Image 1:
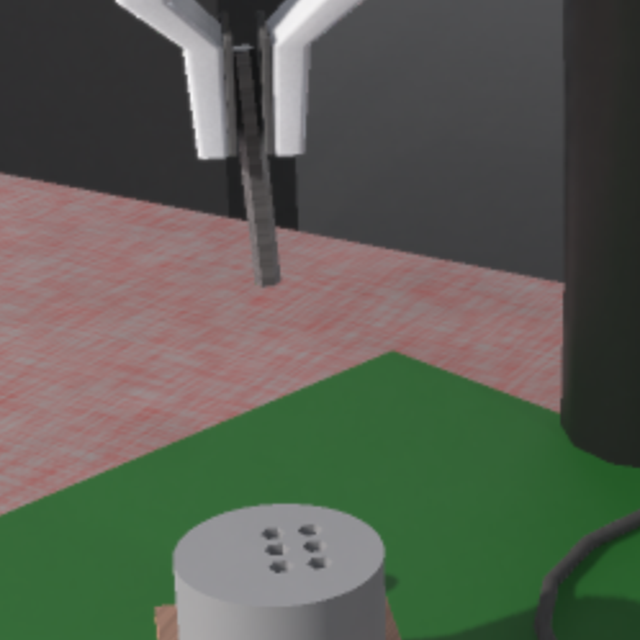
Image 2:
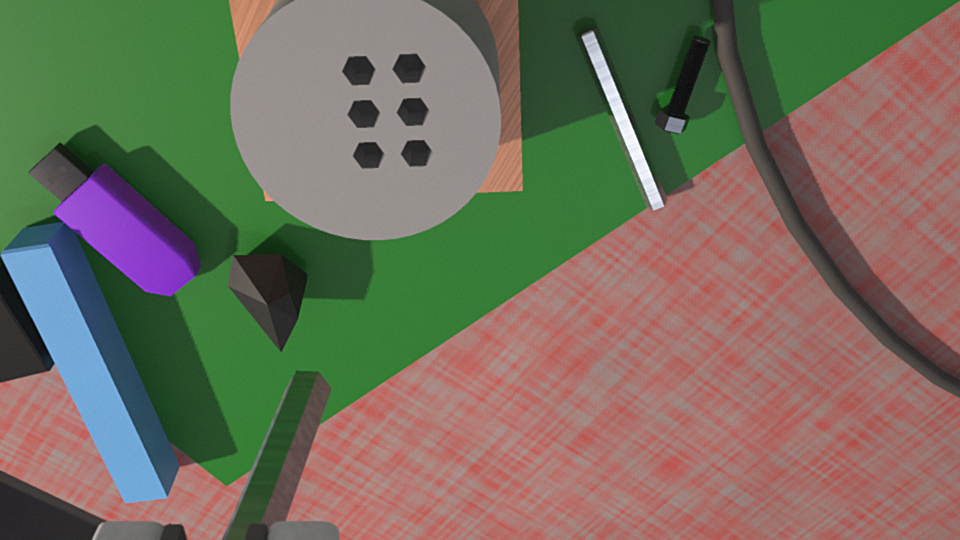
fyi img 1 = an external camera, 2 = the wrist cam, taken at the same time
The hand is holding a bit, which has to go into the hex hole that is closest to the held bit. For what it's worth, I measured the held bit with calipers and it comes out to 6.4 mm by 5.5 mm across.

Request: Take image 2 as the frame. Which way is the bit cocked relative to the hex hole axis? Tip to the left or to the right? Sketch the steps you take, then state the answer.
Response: Tip at (309, 386)
20 mm back along its center line: (272, 481)
If it were straight, that would be at (283, 488)
The difference has a component of 12.2 px to the left
At about 8.38 px/mm, that's 12.2 / 8.38 = 1.5 mm
Its back end leans asin(1.5 / 20) = 4° that way, so its tip points to the right
Answer: Right
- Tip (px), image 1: (268, 283)
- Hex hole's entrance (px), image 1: (281, 566)
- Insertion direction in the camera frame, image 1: [0.01, 0.86, 0.50]
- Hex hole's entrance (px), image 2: (368, 155)
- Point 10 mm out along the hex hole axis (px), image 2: (363, 175)
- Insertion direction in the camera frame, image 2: [0.00, -0.51, 0.86]
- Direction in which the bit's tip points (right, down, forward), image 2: [0.06, -0.47, 0.88]
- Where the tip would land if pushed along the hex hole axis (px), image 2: (368, 155)
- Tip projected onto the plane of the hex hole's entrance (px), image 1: (281, 566)
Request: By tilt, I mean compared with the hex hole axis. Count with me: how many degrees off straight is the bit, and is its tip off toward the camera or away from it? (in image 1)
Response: 3 degrees, toward the camera.
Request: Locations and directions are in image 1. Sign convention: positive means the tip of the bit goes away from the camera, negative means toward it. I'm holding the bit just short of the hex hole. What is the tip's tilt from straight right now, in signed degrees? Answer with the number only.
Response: -3
